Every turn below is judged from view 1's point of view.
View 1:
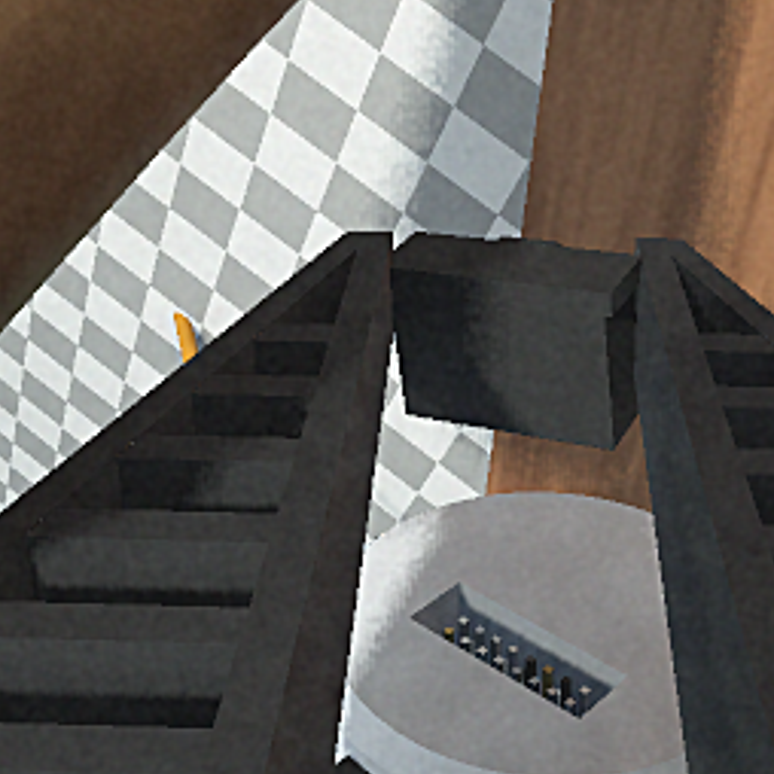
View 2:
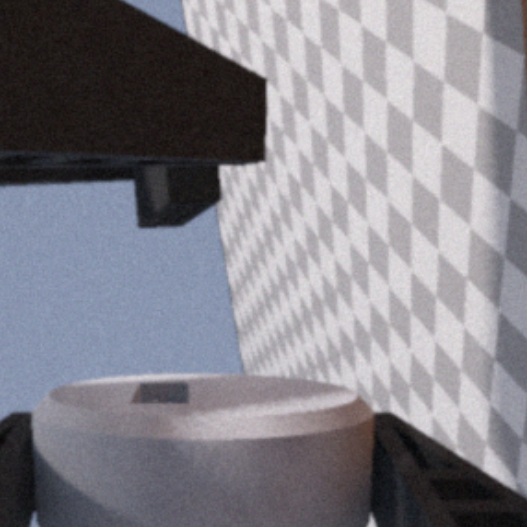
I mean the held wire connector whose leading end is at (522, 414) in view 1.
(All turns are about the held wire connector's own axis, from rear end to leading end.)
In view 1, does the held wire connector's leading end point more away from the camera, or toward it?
Away
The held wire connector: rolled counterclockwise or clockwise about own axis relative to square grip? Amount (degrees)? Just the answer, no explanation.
Clockwise, 25°
